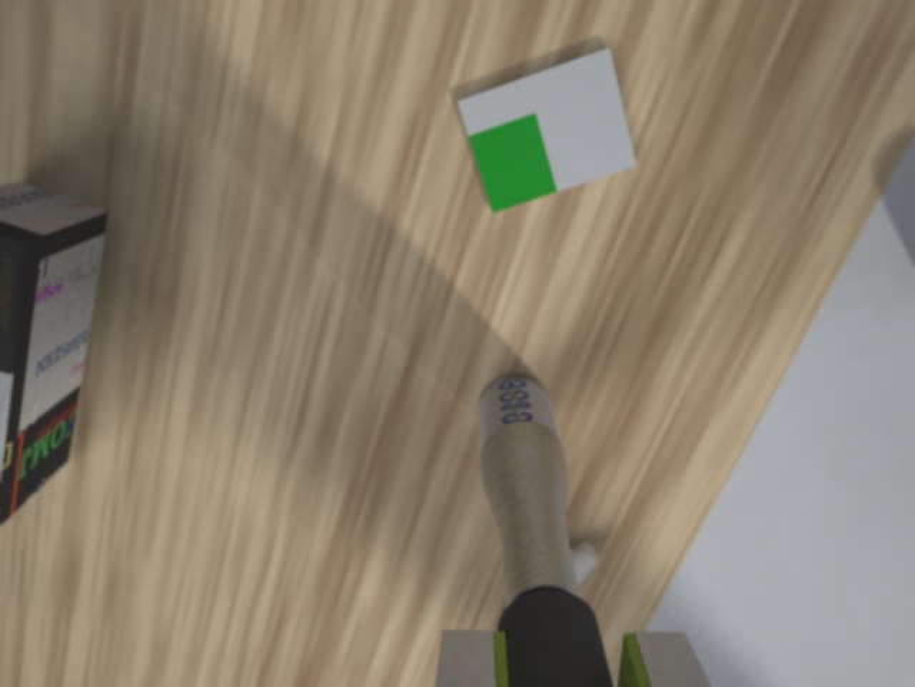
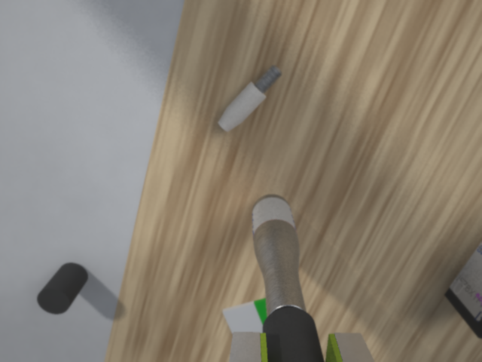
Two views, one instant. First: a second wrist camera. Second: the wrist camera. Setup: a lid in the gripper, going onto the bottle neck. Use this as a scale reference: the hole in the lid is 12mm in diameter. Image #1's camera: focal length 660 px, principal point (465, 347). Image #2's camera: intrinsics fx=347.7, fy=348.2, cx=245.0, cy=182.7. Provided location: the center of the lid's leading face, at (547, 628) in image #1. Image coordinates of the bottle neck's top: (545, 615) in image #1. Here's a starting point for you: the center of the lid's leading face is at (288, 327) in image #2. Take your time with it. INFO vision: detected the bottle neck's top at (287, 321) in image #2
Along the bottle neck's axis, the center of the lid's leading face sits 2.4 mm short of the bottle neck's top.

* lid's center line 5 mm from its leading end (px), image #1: (551, 655)
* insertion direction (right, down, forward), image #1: [0.00, -0.37, 0.93]
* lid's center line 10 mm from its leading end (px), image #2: (293, 358)
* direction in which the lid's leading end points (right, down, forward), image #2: [0.00, -0.37, 0.93]
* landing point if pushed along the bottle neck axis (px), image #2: (287, 321)
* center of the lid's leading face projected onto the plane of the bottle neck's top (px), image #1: (545, 615)
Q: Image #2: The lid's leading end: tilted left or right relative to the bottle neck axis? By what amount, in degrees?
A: 0 degrees
